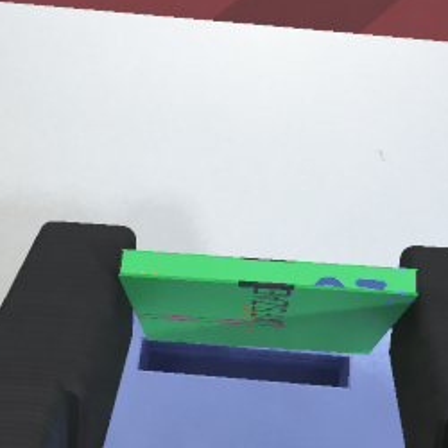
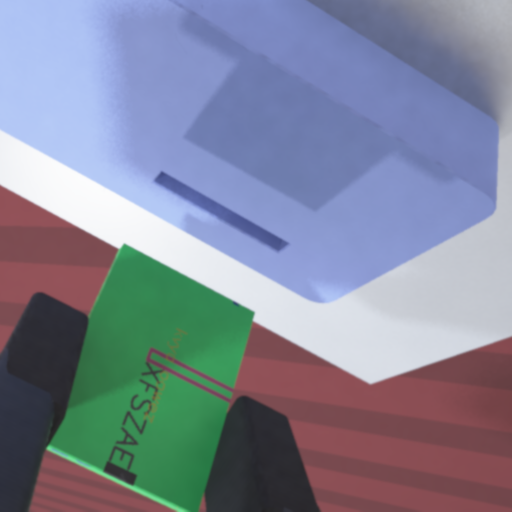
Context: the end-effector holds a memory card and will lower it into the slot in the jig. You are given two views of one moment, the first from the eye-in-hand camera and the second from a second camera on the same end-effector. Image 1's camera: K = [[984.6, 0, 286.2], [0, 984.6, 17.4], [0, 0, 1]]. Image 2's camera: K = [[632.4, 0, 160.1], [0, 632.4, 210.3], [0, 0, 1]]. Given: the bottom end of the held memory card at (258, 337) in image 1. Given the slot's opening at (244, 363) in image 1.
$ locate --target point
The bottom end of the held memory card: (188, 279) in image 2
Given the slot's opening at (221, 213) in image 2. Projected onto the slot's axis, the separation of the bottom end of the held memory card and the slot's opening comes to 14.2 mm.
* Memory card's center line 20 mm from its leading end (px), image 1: (264, 301)
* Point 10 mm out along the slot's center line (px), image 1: (246, 350)
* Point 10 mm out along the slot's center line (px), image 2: (204, 260)
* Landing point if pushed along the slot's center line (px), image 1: (255, 356)

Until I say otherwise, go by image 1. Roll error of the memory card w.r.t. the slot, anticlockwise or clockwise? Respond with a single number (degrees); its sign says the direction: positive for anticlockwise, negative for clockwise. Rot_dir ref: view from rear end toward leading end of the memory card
1
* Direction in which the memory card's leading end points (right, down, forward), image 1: [-0.05, 0.45, 0.89]
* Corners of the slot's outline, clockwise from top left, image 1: (142, 338), (350, 356), (348, 387), (137, 369)

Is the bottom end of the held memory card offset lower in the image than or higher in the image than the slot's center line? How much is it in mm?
Higher, 0.7 mm
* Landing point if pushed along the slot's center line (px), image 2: (213, 211)
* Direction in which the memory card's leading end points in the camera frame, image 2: [0.33, -0.76, 0.56]
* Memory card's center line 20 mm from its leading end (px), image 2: (145, 395)

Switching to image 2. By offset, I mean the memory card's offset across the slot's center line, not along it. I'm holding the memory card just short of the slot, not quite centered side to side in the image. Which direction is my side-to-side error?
Leftward.

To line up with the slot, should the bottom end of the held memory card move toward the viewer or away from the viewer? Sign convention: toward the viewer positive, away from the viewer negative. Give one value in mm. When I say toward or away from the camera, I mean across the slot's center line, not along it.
0.4
